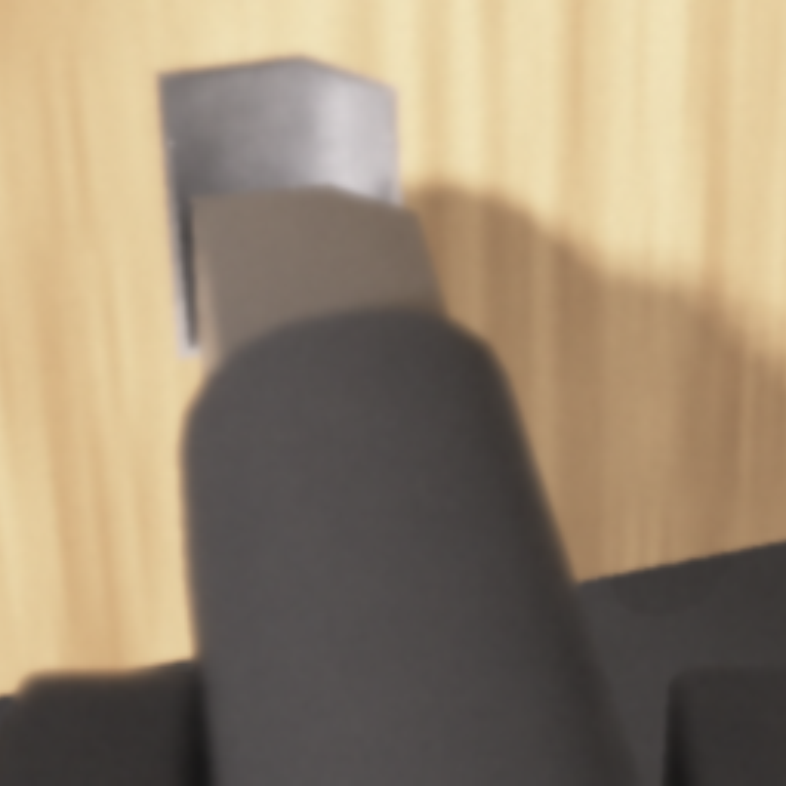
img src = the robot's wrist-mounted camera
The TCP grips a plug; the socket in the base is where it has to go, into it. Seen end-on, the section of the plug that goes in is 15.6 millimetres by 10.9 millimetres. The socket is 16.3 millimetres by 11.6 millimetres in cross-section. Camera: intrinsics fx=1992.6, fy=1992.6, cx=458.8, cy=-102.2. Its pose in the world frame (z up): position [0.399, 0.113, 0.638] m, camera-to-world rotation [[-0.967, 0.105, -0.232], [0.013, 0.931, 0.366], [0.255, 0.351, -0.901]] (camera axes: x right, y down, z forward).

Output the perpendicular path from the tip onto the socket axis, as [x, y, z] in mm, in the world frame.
[-0.4, -1.4, 0.0]

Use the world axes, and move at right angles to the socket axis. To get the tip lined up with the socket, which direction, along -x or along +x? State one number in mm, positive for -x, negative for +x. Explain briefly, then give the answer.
Move right ≈ 0.7 mm, along [-0.97, -0.25, 0.00]
Move to the far side ≈ -1.2 mm, along [-0.25, 0.97, 0.00]
x: 0.7 × -0.97 + -1.2 × -0.25 = -0.4 mm
Answer: 0.4

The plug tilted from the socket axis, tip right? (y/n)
yes

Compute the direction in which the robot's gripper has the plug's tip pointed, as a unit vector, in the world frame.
[-0.05, -0.16, -0.99]

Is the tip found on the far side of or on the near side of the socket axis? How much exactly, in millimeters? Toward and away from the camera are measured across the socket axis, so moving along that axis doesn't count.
1.2 mm to the far side

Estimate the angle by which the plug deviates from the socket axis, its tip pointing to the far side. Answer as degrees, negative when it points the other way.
-8

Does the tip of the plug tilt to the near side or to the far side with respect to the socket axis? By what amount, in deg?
8° to the near side

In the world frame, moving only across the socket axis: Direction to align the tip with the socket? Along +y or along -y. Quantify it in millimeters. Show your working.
Move right ≈ 0.7 mm, along [-0.97, -0.25, 0.00]
Move to the far side ≈ -1.2 mm, along [-0.25, 0.97, 0.00]
y: 0.7 × -0.25 + -1.2 × 0.97 = -1.3 mm
Answer: 1.3 mm -y

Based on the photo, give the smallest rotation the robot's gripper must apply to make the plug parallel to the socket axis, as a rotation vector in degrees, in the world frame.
[9, -3, 0]

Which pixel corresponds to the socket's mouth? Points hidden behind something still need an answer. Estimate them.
[285, 202]

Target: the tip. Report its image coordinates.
[307, 306]

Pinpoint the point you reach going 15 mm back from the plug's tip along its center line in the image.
[356, 536]

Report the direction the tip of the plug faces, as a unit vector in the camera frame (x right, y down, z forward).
[-0.21, -0.50, 0.84]

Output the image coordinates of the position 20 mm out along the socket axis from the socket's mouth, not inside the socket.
[364, 422]

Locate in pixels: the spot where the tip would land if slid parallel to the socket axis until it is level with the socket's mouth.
[279, 225]

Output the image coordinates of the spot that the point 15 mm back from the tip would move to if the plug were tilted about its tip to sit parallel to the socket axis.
[371, 491]

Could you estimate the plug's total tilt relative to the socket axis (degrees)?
9
